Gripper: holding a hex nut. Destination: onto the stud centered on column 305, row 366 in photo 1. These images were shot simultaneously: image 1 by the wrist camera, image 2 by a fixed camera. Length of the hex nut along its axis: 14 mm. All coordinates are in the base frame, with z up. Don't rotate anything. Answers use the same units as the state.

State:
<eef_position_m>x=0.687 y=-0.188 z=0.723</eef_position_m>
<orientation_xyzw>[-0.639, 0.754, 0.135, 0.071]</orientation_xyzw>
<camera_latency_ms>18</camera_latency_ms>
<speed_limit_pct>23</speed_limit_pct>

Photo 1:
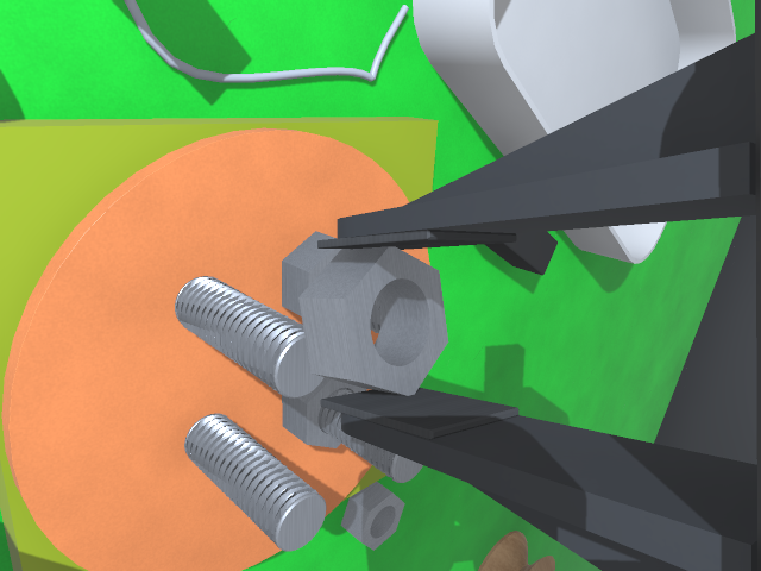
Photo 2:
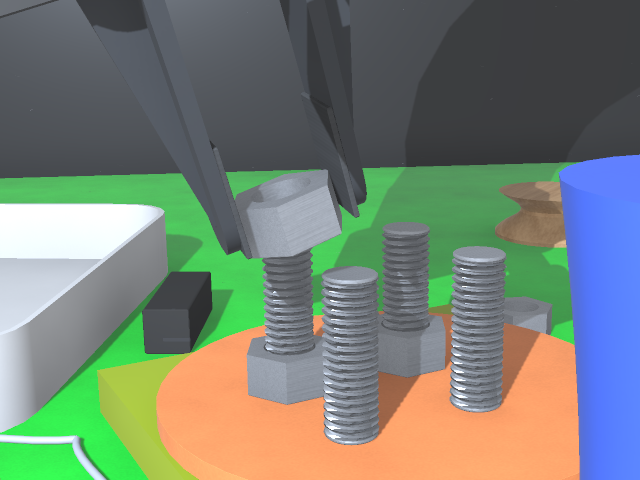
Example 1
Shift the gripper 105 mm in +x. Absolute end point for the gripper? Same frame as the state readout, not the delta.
x=0.792 y=-0.188 z=0.723
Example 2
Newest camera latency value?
18 ms
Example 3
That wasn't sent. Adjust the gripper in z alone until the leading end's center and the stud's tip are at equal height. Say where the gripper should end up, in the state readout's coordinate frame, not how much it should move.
x=0.687 y=-0.188 z=0.712
